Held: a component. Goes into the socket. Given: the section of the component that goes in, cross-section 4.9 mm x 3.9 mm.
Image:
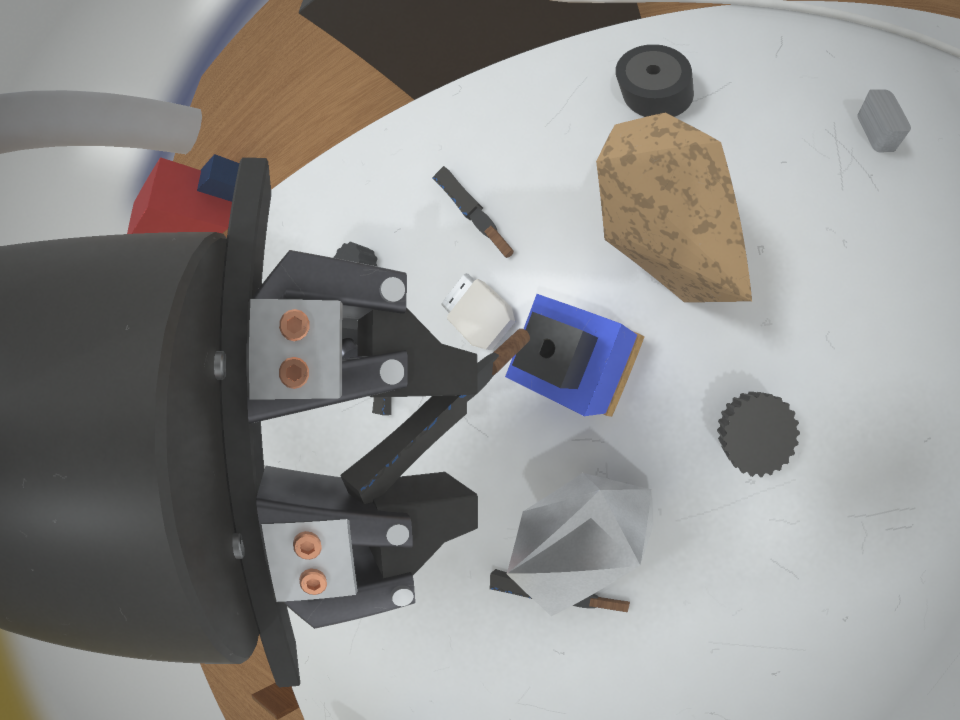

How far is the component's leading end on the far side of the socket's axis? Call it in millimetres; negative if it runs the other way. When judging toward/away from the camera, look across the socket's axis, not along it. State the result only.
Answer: 4
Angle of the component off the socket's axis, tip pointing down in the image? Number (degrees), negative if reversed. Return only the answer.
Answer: -38
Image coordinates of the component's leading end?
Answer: (522, 335)
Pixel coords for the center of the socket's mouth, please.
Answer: (546, 348)
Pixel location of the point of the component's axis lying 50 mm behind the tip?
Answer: (401, 449)
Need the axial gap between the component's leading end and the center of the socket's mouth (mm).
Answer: 10 mm
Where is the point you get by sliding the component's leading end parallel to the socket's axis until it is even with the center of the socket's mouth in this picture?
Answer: (537, 339)
